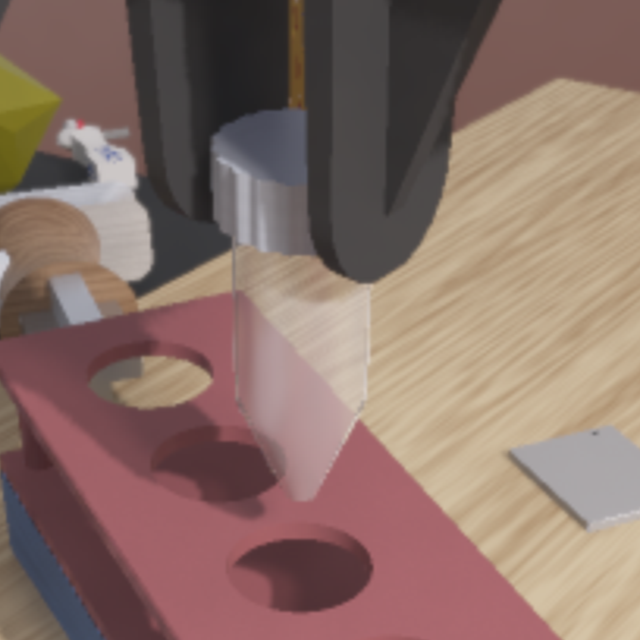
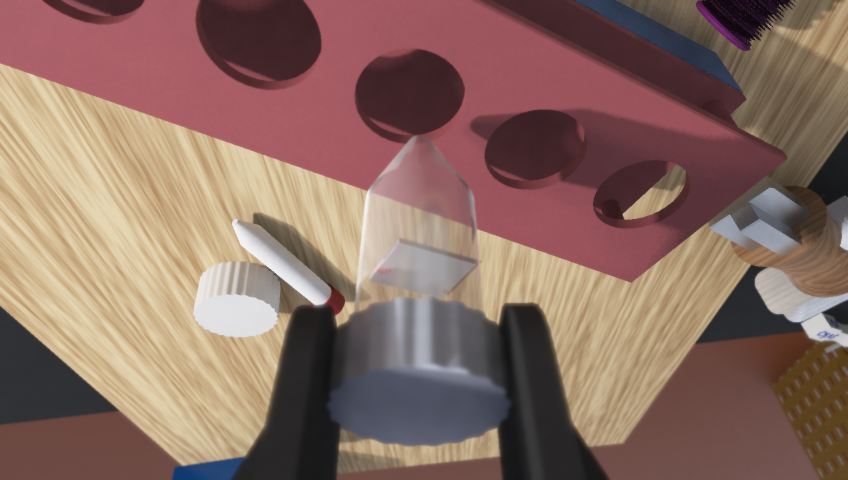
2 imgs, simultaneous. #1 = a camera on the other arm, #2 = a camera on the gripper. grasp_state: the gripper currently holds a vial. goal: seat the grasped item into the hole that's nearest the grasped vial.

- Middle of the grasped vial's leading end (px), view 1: [299, 492]
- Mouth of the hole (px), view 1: [299, 565]
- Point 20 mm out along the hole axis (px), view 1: [299, 446]
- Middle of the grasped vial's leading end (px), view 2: [420, 144]
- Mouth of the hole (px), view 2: [410, 99]
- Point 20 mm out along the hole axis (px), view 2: [409, 170]
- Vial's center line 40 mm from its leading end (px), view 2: [419, 339]
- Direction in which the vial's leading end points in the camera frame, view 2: [0.00, -0.74, 0.67]
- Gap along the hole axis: 10 mm
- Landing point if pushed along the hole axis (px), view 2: [420, 110]
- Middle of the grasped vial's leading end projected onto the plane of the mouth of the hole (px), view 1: [299, 553]
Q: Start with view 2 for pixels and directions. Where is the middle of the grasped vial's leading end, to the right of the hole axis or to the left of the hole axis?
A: Right
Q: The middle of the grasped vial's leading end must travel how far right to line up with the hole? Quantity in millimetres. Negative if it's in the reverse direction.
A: -2
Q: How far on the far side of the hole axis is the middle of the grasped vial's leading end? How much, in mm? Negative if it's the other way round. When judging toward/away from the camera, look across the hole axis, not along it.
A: +2
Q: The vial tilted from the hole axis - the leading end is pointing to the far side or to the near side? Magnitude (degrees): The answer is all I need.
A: 0°
